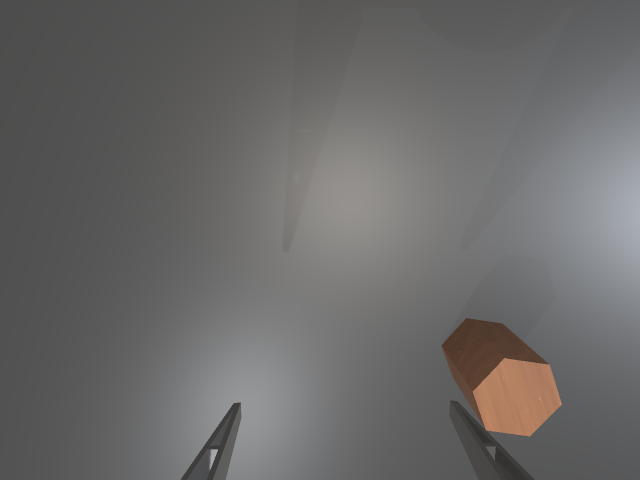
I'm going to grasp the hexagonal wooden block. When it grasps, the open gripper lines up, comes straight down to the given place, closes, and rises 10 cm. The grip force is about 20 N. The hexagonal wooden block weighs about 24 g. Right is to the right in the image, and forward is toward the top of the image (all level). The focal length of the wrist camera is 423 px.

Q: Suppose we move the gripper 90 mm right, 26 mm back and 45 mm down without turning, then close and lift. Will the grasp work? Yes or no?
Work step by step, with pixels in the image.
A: Open fingertips: (447, 403) and (604, 402)
Their height above the table: 18 mm
Way in: clear.
The fingers overlap it by 26 mm from their tips.
They only catch its edge, so the first finger pushes it aside.
Answer: No

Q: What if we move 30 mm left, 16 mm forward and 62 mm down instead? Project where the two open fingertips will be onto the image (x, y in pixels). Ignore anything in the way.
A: (200, 308) and (351, 306)

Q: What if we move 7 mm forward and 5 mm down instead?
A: (242, 385) and (446, 384)
